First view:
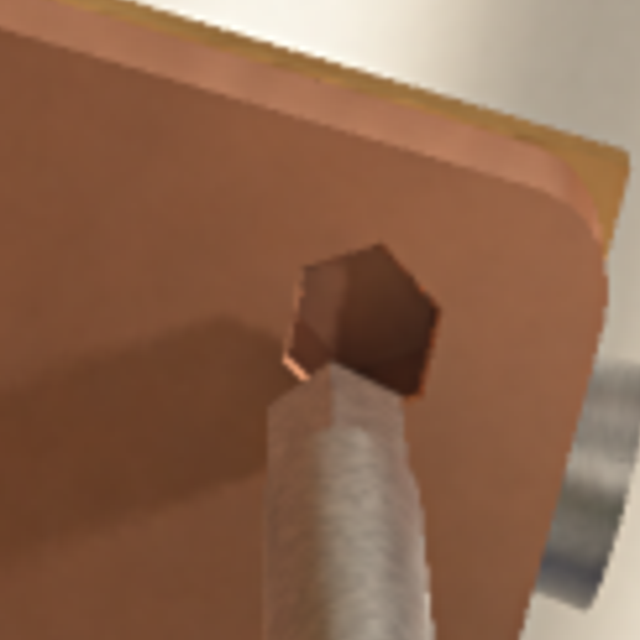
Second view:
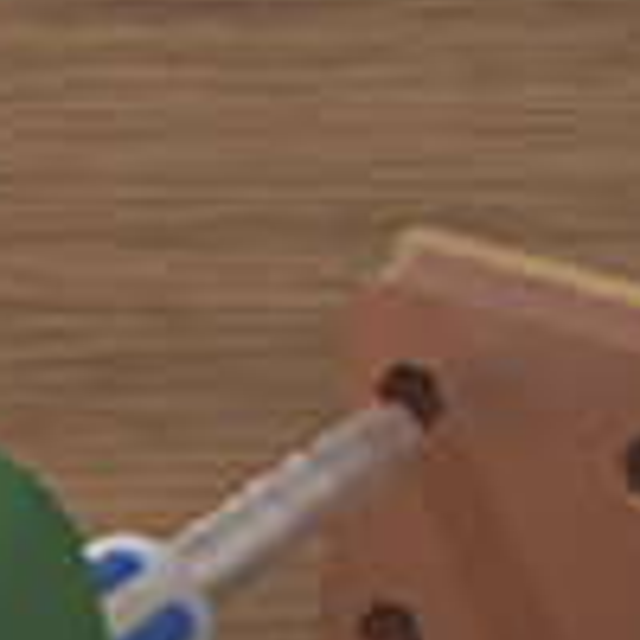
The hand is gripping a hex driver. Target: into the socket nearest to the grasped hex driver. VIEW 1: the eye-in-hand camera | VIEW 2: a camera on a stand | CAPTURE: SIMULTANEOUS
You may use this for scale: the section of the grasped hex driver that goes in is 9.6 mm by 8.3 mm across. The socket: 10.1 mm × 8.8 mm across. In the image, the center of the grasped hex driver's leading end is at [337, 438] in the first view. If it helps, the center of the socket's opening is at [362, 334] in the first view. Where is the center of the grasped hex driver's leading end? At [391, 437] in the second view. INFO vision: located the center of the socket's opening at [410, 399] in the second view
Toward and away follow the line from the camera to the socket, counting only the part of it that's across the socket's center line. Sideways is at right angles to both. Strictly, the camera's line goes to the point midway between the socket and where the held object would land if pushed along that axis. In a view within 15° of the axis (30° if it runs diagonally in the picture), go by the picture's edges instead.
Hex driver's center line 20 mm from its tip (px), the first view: [345, 588]
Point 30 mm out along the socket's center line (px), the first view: [345, 471]
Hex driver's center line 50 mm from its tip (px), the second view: [226, 553]
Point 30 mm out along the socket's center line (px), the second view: [288, 476]
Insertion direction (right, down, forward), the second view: [0.61, -0.34, 0.72]
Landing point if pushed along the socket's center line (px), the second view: [434, 409]
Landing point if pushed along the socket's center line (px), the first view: [344, 391]

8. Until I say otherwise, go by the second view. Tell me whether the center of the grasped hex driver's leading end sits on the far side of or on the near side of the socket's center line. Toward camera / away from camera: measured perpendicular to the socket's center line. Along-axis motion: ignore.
Near side

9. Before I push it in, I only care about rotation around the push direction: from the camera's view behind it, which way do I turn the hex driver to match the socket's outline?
Clockwise

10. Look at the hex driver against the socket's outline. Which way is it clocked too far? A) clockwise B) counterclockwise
B

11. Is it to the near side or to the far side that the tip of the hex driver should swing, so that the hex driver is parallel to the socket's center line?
Near side

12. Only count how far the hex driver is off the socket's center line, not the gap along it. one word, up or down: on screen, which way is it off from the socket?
down

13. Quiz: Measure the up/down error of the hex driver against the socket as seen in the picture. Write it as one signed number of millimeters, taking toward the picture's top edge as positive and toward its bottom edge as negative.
-3 mm
